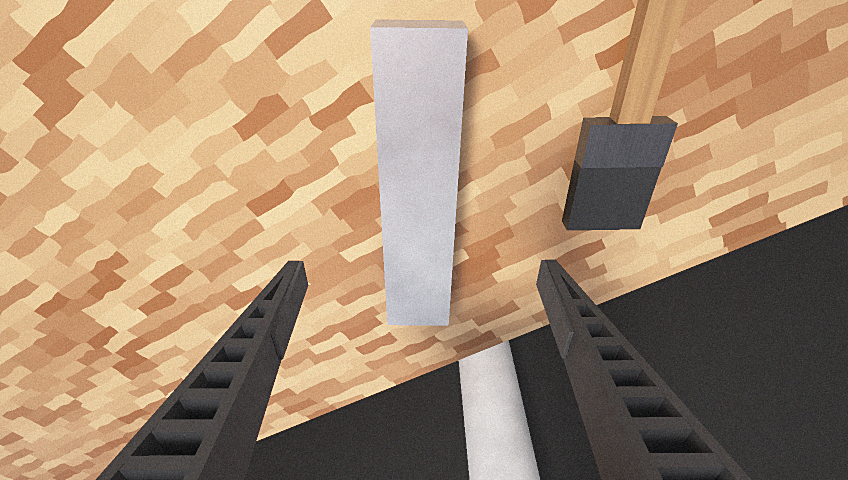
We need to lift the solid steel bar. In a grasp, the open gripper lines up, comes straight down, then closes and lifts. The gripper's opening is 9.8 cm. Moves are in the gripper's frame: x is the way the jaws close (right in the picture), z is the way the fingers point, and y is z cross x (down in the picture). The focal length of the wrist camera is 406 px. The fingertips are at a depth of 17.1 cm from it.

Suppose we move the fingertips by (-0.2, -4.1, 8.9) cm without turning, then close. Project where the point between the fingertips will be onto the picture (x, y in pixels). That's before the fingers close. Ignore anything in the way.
(417, 110)

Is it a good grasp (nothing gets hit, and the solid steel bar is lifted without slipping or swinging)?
No
